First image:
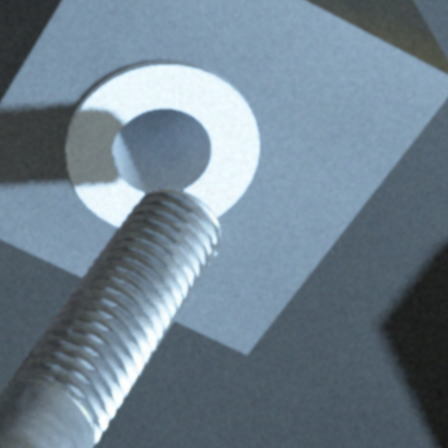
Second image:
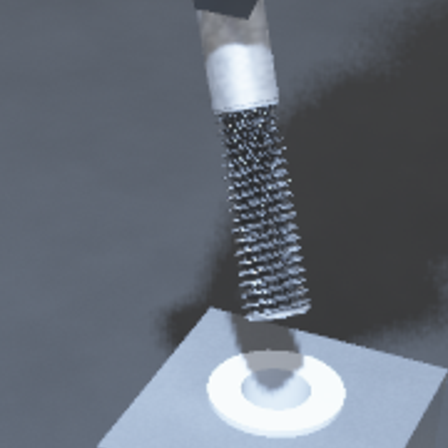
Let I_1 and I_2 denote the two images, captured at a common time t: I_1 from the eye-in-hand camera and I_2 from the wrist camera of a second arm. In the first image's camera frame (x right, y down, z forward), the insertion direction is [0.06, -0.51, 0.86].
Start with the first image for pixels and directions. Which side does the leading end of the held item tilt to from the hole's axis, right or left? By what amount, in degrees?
right, 28.8 degrees
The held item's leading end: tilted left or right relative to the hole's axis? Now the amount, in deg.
right, 28.8 degrees
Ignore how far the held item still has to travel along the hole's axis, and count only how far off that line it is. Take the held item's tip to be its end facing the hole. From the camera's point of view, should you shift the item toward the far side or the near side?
The near side
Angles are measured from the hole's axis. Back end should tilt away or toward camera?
toward
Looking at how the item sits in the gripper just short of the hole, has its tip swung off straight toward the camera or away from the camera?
Its tip has swung 4.3° toward the camera.
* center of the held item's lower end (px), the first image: [179, 223]
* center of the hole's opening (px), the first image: [162, 152]
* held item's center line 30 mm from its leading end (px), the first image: [75, 377]
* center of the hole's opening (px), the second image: [276, 389]
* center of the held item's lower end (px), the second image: [278, 314]
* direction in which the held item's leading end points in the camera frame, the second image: [0.19, 0.95, 0.24]
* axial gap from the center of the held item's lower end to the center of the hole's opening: 17.4 mm
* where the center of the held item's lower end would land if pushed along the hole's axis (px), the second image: [271, 391]
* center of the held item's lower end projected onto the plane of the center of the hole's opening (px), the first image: [167, 158]
